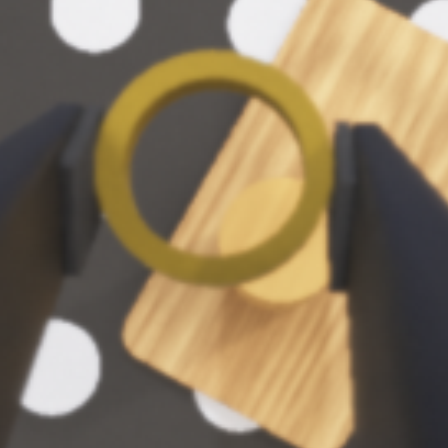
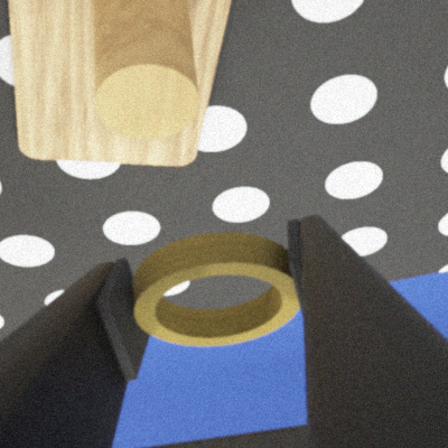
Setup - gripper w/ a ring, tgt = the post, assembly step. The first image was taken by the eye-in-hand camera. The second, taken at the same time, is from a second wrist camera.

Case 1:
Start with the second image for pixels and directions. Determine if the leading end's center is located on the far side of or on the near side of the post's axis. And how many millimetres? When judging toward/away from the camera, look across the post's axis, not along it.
0.4 mm to the far side
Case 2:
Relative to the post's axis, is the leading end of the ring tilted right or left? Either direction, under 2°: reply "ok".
ok
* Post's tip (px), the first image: [281, 239]
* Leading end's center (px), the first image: [216, 174]
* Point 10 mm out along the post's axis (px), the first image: [282, 231]
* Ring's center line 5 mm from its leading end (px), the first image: [214, 166]
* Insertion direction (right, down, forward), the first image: [-0.01, 0.15, 0.99]
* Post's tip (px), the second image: [147, 104]
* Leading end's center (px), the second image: [215, 278]
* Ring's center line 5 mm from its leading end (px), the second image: [218, 304]
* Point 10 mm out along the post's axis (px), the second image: [150, 144]
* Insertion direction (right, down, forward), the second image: [-0.12, -0.87, 0.49]
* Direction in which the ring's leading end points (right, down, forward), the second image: [-0.12, -0.87, 0.49]
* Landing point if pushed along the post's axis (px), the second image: [196, 102]
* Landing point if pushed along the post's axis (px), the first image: [226, 219]
